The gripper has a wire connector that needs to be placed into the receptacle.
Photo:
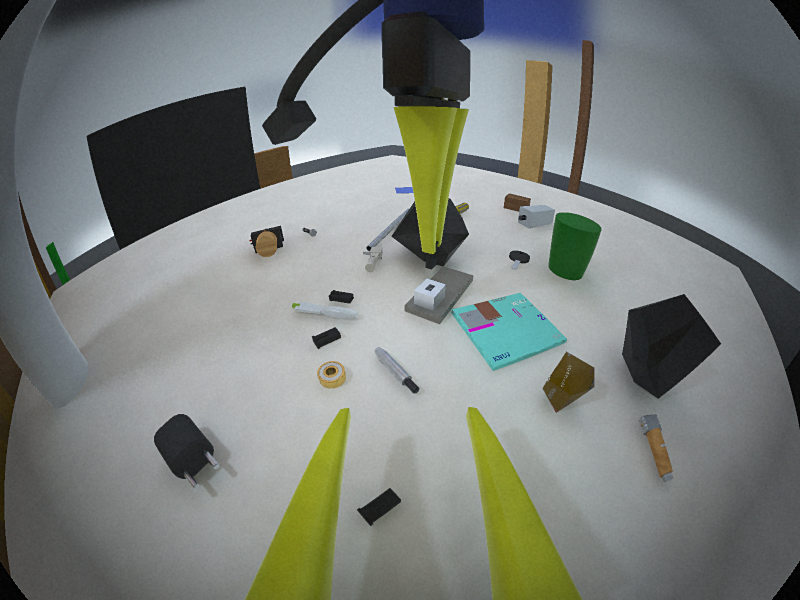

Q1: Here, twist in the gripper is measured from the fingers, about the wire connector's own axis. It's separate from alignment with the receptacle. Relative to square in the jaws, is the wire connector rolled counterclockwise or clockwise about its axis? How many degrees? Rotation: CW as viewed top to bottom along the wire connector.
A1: Can't tell exactly from this view: somewhere between 37 degrees clockwise and 2 degrees counterclockwise. A closer look or another angle would help.

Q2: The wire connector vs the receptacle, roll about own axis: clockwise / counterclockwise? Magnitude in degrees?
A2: Can't tell exactly from this view: somewhere between 31 degrees clockwise and 9 degrees counterclockwise. I'd look again from closer, or from another side.
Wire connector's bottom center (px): (431, 266)
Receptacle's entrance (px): (430, 287)
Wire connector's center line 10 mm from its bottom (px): (431, 255)
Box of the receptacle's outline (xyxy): [424, 284, 435, 291]
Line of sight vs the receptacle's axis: 56 degrees
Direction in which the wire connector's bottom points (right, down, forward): [0.02, 0.80, 0.60]
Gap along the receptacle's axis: 21.1 mm
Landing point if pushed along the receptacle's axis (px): (430, 287)
